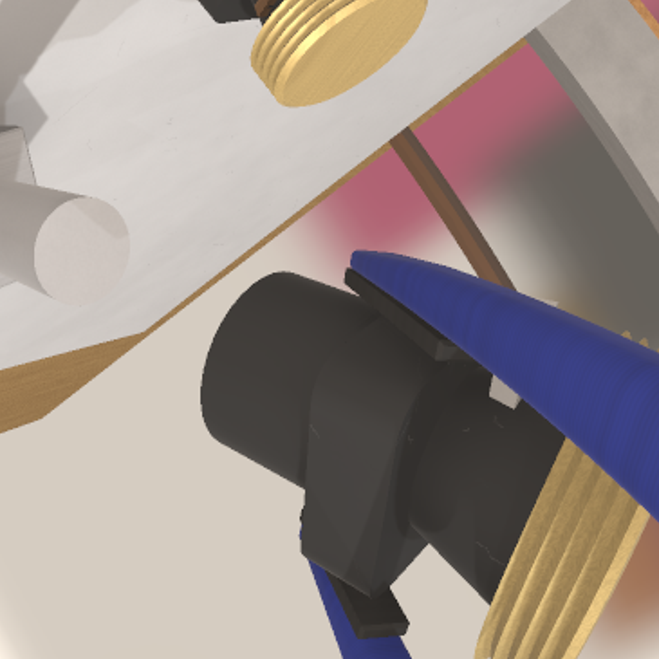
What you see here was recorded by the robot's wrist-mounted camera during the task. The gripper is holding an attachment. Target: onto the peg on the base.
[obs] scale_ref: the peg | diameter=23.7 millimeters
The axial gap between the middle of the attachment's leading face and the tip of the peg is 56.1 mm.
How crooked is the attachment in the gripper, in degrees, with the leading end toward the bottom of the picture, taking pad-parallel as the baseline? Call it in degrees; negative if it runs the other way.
-1

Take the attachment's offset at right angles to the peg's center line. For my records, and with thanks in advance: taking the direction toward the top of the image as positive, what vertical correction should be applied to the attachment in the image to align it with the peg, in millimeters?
+6.3 mm

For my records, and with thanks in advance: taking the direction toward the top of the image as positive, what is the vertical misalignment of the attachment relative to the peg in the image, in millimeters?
-6.3 mm

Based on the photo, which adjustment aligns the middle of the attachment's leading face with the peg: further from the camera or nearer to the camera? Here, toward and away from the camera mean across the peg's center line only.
Nearer

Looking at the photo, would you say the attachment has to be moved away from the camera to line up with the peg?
No

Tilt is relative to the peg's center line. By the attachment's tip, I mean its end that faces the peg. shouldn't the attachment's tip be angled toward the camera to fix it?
no

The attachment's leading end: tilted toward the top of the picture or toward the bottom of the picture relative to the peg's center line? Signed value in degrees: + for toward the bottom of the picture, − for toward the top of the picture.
0

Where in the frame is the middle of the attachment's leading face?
[262, 360]

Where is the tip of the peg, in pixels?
[83, 252]

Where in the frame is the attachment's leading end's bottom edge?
[226, 444]

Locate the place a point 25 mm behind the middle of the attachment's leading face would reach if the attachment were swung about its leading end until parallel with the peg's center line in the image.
[385, 416]

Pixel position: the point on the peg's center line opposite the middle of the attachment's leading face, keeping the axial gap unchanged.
[266, 318]

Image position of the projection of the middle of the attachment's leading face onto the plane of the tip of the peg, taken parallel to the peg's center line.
[83, 283]
